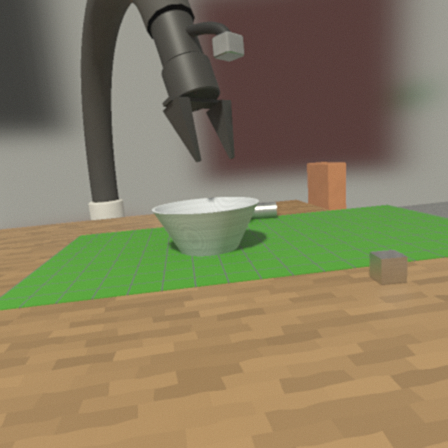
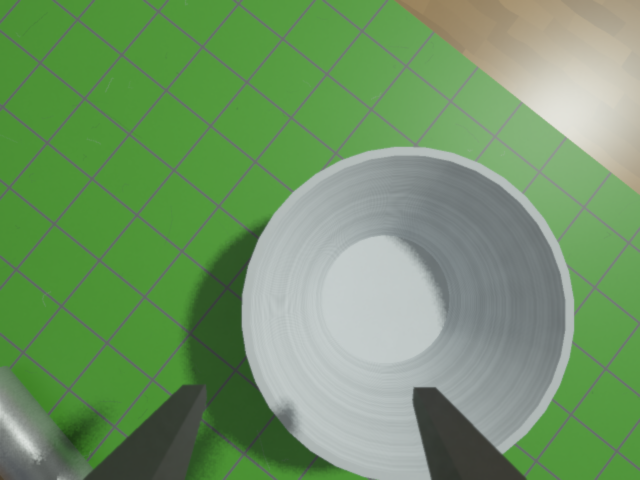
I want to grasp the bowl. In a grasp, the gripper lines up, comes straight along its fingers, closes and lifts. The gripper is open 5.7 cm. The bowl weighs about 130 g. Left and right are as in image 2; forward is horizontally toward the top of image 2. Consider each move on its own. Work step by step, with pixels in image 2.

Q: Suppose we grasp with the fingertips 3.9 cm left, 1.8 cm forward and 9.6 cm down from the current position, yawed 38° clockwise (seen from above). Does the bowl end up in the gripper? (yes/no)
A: Open fingertips: (190, 260) and (278, 331)
Their height above the table: 1.6 cm
Way in: a finger hits the bowl at (257, 383).
Answer: no

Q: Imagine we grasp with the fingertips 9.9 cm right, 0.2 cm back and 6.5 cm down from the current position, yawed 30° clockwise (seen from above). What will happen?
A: Open fingertips: (482, 313) and (595, 380)
Their height above the table: 4.7 cm
Way in: clear.
The fingers overlap it by 1.3 cm from their tips.
Width at the pads: 1.1 cm
Once gripped, the pads press on it about 15° from head-on.
Weight: about 130 g
Center of mass: (394, 303)
That's more twist than the pads can resist.
Answer: It swings in the fingers, since they grip too far from its center of mass.
